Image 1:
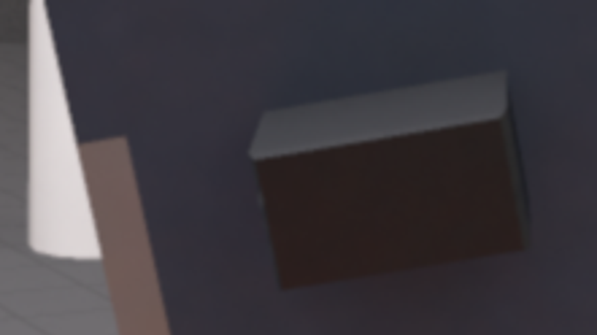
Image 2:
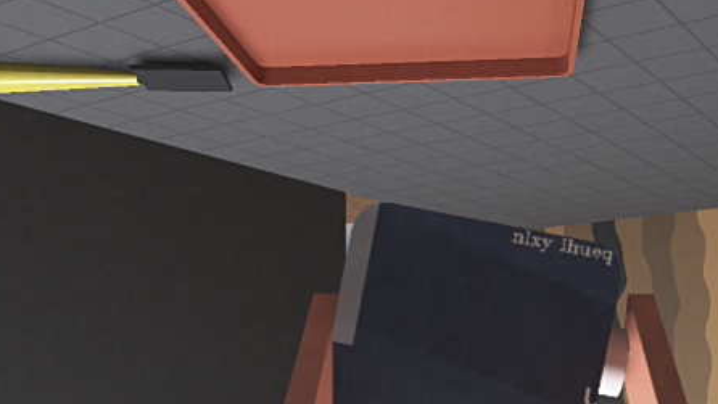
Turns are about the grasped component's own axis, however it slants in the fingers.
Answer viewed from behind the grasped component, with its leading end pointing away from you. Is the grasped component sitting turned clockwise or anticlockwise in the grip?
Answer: clockwise
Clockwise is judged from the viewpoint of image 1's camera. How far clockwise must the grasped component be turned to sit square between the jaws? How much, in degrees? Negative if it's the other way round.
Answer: +10.9
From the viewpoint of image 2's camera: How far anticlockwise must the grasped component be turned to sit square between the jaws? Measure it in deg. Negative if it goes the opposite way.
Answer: +10.9
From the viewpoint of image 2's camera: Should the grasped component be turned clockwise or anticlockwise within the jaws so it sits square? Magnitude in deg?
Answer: anticlockwise, 10.9 degrees
